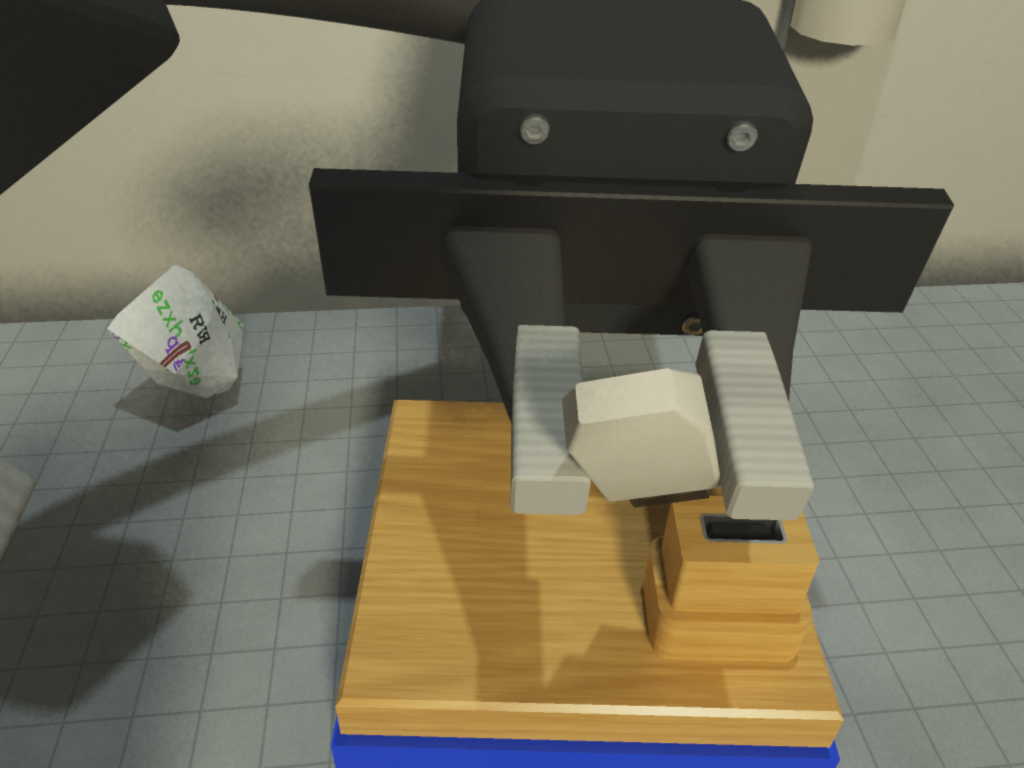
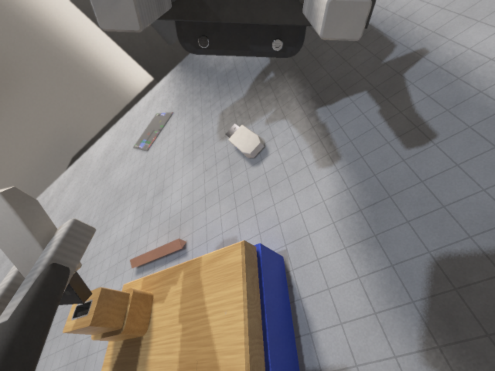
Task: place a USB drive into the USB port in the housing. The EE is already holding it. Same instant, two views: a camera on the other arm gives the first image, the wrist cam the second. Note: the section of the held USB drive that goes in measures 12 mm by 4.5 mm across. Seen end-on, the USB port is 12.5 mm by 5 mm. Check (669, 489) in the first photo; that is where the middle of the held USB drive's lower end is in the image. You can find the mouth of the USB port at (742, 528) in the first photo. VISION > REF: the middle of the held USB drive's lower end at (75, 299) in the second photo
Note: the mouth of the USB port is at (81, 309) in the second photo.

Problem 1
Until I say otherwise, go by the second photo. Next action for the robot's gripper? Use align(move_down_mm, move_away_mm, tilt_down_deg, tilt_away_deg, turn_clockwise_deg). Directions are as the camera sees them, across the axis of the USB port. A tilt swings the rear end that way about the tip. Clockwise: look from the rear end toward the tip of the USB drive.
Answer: align(3.1, 13.1, 33, 12, 1)
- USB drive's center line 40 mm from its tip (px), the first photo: (631, 410)
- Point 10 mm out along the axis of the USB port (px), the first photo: (755, 485)
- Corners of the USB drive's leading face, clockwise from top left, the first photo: (630, 480), (705, 470), (709, 498), (633, 508)
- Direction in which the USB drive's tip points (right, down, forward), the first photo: [0.28, 0.34, 0.90]
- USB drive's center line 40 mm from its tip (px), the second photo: (5, 206)
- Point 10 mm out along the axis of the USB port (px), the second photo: (55, 306)
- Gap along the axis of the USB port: 8.9 mm
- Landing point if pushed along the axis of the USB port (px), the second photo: (99, 303)
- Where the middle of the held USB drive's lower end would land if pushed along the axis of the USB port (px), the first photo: (661, 527)
